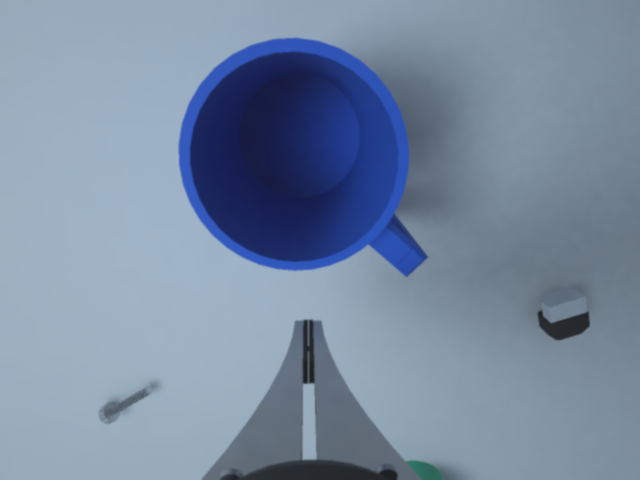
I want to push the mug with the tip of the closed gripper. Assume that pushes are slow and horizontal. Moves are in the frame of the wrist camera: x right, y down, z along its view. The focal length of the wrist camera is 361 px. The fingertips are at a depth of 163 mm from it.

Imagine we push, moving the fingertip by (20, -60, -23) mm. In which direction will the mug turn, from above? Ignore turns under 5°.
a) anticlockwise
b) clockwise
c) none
a

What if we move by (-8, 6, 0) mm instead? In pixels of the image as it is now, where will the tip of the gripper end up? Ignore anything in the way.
(290, 342)

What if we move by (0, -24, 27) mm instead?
(310, 272)
